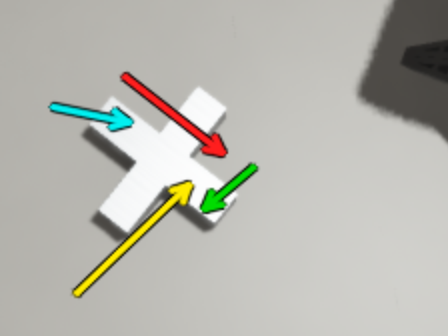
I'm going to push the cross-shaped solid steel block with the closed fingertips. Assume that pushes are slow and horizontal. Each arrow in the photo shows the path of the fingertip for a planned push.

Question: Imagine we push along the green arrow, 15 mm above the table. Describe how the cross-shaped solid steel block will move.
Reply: It slides, and turns clockwise by about 20° (seen from above).
